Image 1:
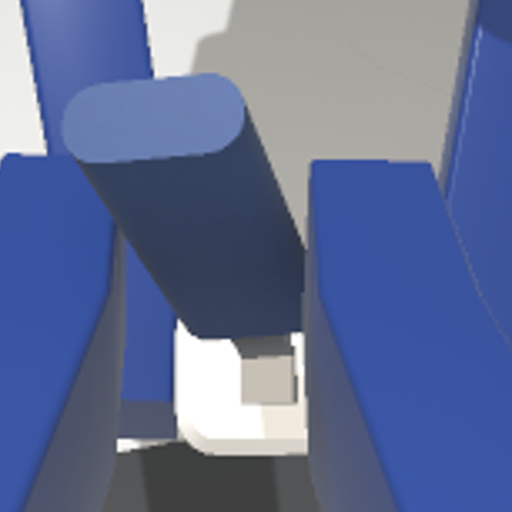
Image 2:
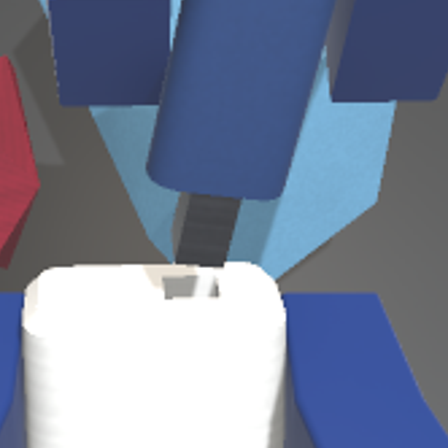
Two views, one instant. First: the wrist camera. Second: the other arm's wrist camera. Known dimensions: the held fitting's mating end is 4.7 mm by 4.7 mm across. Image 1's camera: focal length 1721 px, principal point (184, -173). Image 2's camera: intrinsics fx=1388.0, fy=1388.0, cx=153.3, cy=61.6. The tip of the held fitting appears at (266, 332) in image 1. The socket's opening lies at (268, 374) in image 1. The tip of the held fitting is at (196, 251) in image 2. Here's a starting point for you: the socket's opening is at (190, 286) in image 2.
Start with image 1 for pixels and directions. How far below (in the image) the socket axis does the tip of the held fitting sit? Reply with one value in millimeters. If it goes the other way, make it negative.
-3.7
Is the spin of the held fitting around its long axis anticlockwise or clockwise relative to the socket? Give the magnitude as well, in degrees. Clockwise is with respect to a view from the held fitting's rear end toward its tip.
2° anticlockwise
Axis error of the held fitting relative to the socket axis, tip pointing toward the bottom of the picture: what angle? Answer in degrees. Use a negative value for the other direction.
15
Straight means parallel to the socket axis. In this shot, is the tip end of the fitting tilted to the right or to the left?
It's tilted to the right.
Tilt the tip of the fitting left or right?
Left
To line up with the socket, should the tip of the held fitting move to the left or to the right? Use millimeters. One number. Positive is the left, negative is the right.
-0.3
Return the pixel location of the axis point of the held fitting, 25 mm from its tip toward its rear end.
(218, 242)
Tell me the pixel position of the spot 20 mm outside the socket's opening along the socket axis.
(275, 374)
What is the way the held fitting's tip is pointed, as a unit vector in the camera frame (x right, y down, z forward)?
[0.20, 0.54, 0.82]
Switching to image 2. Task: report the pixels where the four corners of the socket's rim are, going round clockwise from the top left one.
(161, 276), (215, 275), (220, 297), (164, 299)
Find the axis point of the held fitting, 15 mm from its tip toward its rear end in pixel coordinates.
(229, 118)
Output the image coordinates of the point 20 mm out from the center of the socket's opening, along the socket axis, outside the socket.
(190, 89)
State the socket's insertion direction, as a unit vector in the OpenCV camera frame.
[0.01, 0.97, 0.25]
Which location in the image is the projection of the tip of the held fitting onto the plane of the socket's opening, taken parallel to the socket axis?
(196, 302)
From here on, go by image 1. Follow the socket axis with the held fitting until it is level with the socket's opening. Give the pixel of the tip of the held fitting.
(264, 334)
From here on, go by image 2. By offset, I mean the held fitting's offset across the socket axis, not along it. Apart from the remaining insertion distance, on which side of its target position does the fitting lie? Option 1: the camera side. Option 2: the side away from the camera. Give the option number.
1
